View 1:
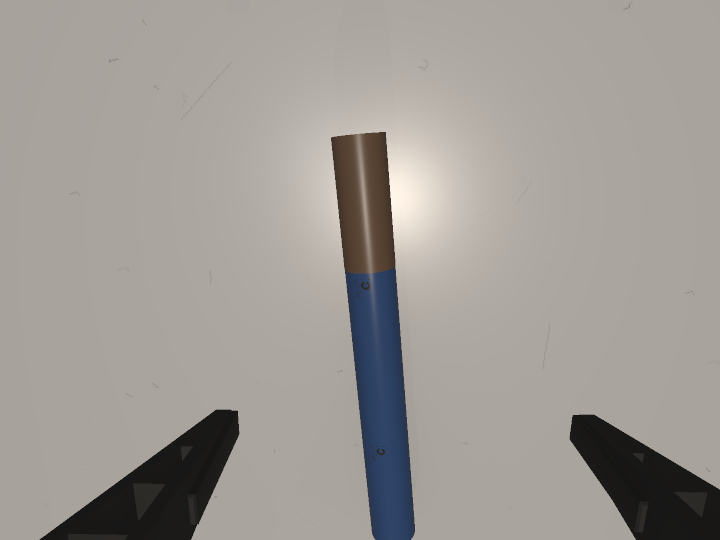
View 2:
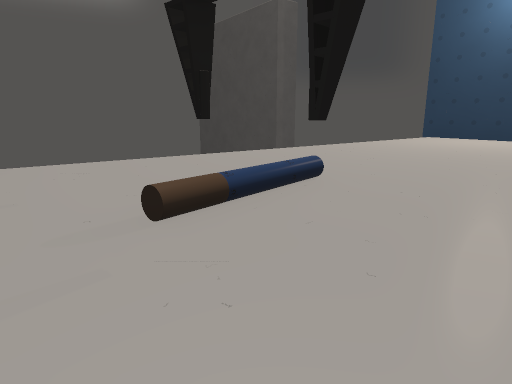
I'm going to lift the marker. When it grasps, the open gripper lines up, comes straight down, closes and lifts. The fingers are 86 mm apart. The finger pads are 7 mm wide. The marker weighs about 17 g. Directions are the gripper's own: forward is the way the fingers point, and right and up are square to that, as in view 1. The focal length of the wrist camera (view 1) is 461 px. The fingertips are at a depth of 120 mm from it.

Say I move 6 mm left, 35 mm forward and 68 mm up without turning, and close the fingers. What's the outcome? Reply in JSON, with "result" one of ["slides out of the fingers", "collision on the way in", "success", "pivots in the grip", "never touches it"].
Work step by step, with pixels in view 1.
Open fingertips: (238, 154) and (527, 155)
Their height above the table: 7 mm
Way in: clear.
The fingers overlap it by 9 mm from their tips.
Width at the pads: 16 mm
Once gripped, the pads press on it head-on.
Weight: about 17 g
Center of mass: (377, 353), 64 mm horizontally from the middle of where it's gripped
The pads can hold that.
Answer: {"result": "success"}
